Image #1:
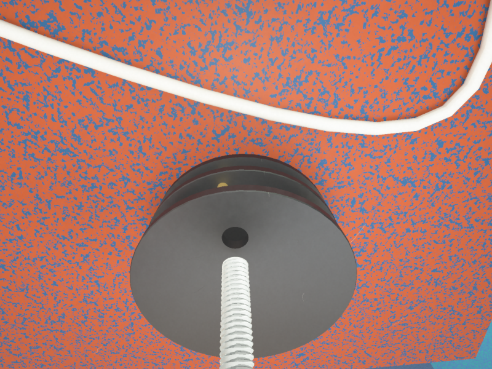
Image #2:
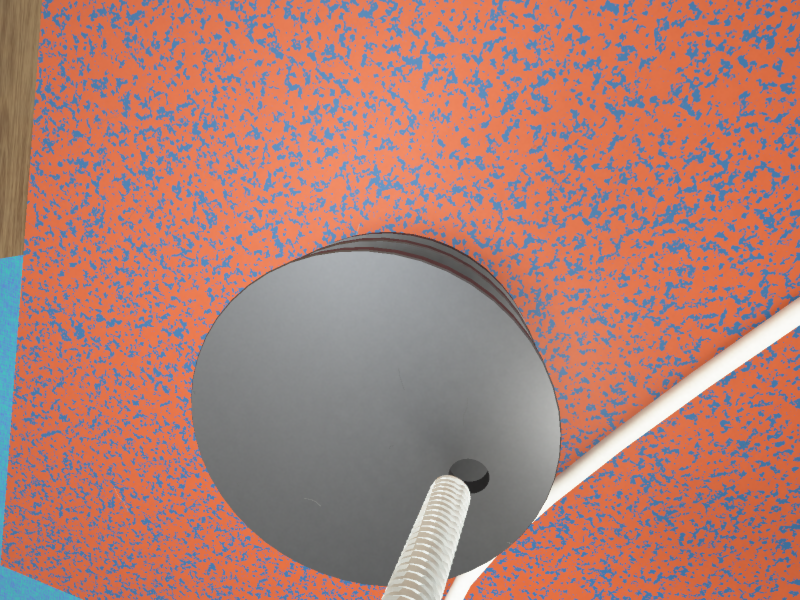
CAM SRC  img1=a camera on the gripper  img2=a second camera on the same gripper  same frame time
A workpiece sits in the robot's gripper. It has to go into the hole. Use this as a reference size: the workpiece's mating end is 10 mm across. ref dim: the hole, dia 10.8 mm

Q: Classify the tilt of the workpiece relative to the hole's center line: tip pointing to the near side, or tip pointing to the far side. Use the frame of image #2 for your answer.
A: far side
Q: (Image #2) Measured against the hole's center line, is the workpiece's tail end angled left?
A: yes
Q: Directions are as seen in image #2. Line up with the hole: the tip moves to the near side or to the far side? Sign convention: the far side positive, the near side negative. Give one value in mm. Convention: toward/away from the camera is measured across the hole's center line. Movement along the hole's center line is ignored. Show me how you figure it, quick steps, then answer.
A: Image #2: tip at [450, 492], hole at [468, 476]
Image #1: tip at [235, 264], hole at [235, 237]
Let g be the gap along the axis, d the offset away from image #2's camera, and s the offset to the right in image #2
s ≈ -4.5 mm
In image #2 it looks 3.8 mm out along the axis: 0.6 g + 0.8 d + 0.02 s = 3.8
In image #1 it looks 9.8 mm out along the axis: 0.61 g - 0.39 d - 0.69 s = 9.8
Solving: g = 9.5 mm, d = -2.3 mm
So: 2.3
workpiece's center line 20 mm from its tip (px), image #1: [236, 317]
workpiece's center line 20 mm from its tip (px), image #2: [429, 551]
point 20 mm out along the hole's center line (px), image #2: [470, 534]
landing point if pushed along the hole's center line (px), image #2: [451, 467]
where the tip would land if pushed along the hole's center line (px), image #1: [235, 247]
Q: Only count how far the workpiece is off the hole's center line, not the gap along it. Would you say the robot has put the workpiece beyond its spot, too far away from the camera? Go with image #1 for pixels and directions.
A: Yes
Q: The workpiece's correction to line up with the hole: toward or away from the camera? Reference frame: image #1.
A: Toward
